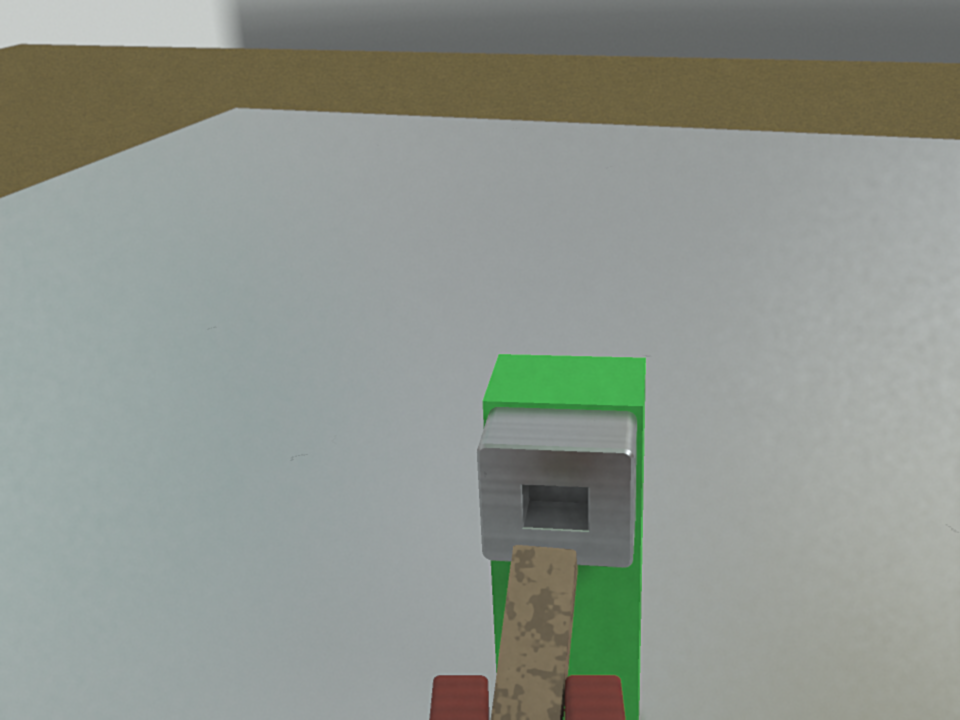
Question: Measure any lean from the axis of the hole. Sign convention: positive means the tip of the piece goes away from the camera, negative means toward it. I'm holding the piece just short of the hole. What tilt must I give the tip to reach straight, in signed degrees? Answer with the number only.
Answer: 31
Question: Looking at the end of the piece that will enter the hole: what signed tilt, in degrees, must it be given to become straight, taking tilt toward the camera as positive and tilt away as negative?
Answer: -31°
